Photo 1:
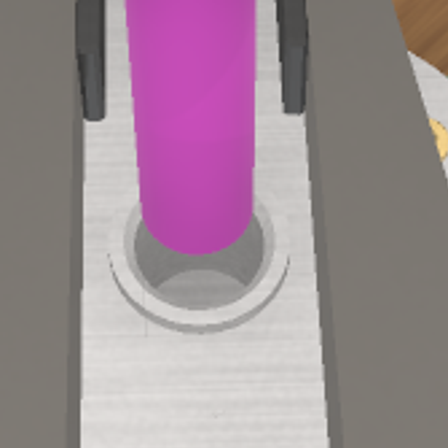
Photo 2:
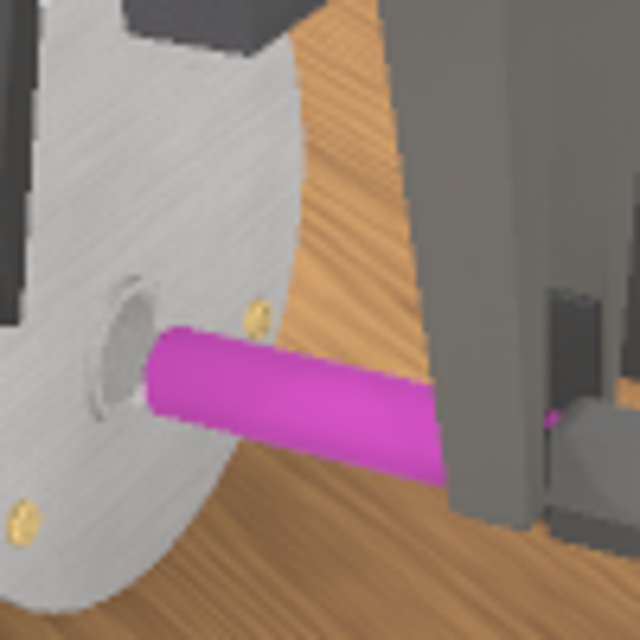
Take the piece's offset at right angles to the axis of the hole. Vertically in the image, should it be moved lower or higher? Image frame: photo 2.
Higher
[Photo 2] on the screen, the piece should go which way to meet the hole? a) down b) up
b
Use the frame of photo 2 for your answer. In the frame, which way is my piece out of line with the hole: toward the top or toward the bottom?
bottom
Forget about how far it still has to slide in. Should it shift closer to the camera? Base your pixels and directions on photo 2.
Yes
